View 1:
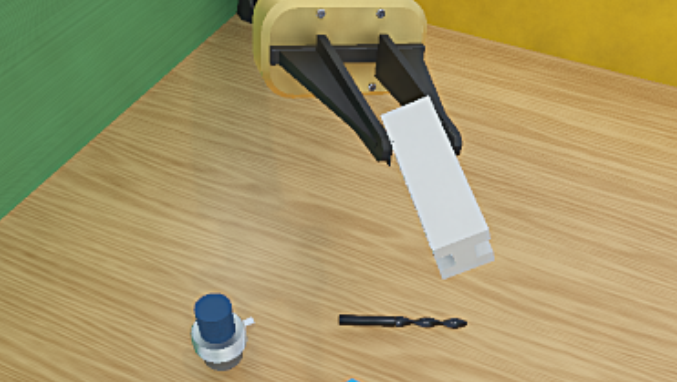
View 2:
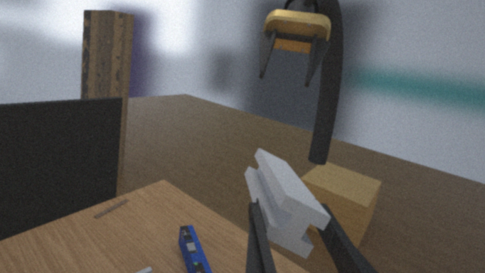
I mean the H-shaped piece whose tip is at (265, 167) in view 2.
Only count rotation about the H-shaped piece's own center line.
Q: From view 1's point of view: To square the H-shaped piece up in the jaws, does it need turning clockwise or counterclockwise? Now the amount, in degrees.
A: clockwise, 26°
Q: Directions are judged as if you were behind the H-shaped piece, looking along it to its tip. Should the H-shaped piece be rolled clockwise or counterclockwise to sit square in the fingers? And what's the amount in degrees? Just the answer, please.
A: counterclockwise, 26°
